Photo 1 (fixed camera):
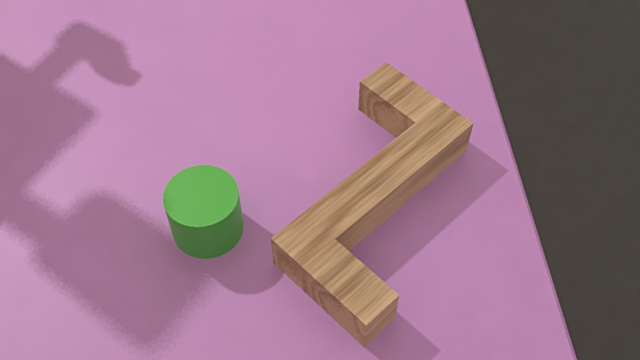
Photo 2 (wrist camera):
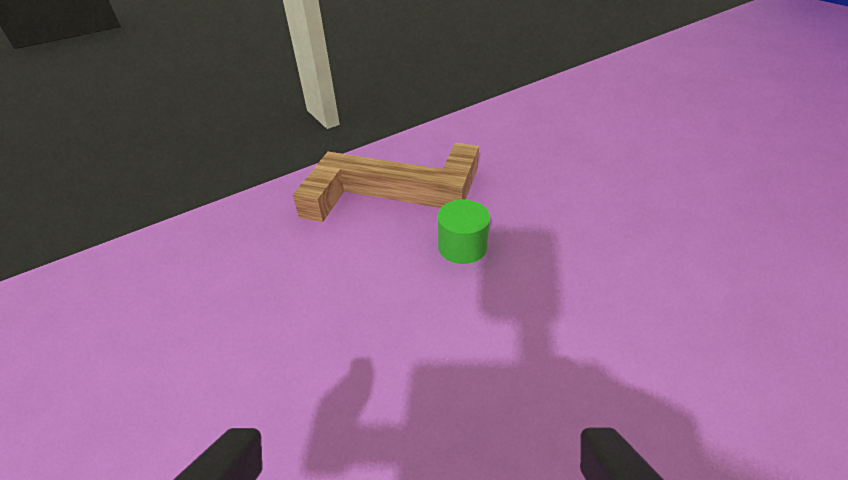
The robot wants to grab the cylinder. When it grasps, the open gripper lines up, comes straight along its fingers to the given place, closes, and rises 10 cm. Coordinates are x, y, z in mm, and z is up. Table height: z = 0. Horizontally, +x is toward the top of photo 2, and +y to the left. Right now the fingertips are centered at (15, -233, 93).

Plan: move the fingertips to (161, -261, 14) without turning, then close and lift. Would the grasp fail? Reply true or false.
true
